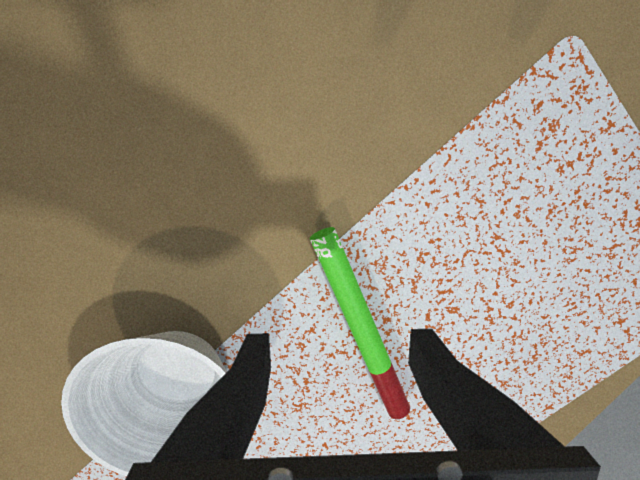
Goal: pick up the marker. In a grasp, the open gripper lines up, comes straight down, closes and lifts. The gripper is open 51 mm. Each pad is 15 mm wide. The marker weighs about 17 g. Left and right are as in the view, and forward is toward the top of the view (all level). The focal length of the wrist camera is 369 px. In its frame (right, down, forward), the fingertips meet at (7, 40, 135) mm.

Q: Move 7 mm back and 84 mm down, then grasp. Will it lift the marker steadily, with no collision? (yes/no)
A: no
